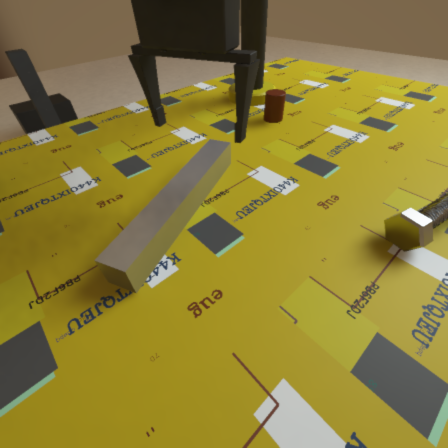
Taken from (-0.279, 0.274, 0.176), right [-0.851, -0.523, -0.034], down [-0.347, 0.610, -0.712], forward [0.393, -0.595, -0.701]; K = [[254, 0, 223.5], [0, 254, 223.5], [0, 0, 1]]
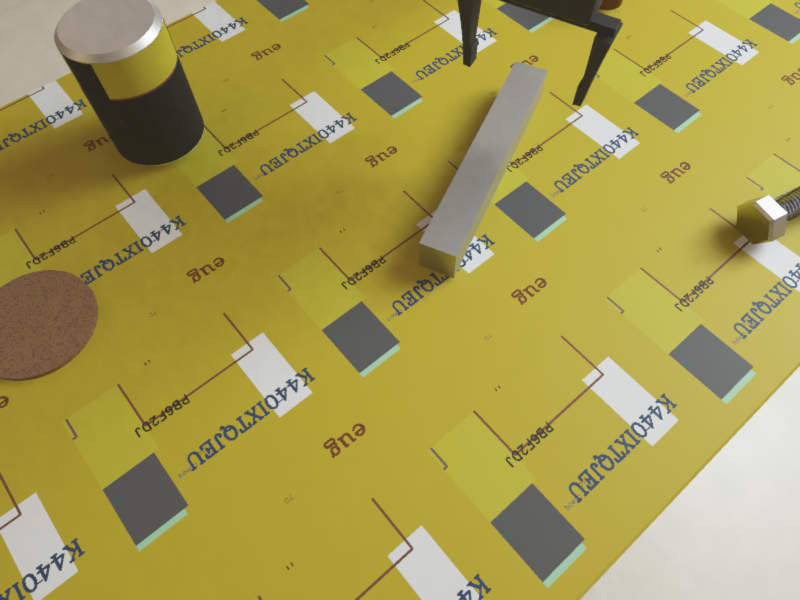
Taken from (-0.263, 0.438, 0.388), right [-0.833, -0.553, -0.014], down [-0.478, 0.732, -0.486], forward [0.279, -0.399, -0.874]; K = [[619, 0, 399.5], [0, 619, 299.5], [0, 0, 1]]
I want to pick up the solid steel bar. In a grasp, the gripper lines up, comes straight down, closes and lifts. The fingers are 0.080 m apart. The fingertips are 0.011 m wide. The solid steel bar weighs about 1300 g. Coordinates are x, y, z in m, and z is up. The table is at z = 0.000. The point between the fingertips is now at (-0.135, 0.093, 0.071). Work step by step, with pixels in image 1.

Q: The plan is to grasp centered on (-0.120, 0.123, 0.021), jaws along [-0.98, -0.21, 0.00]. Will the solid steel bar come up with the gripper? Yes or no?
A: Open fingertips: (140, 181) and (210, 195)
Their height above the table: 0.021 m
Way in: clear.
The fingers overlap it by 0.008 m from their tips.
Width at the pads: 0.027 m
Once gripped, the pads press on it head-on.
Weight: about 1300 g
Center of mass: (181, 198), 0.006 m horizontally from the middle of where it's gripped
The pads can hold that.
Answer: Yes
